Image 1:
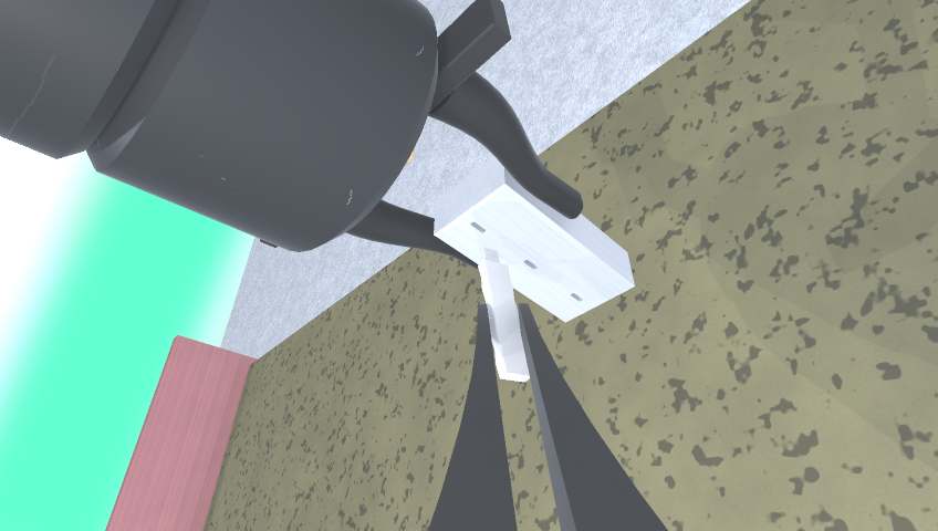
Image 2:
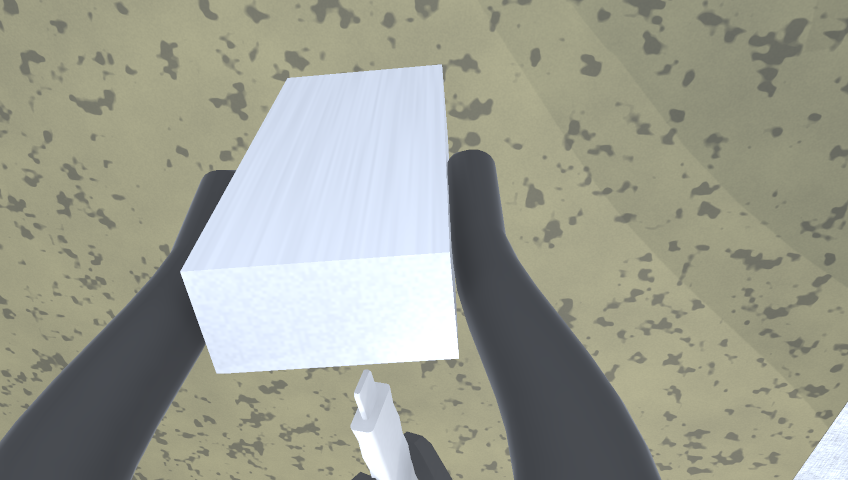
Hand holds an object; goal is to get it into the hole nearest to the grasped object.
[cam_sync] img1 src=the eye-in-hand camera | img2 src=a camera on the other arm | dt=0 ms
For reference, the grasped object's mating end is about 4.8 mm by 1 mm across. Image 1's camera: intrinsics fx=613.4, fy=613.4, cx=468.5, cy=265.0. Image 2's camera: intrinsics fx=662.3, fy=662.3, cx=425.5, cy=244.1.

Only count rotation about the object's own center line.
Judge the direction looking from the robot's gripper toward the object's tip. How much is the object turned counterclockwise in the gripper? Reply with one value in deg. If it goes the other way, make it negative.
-28
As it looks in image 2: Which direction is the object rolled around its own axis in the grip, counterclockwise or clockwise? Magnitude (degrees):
Counterclockwise, 28 degrees
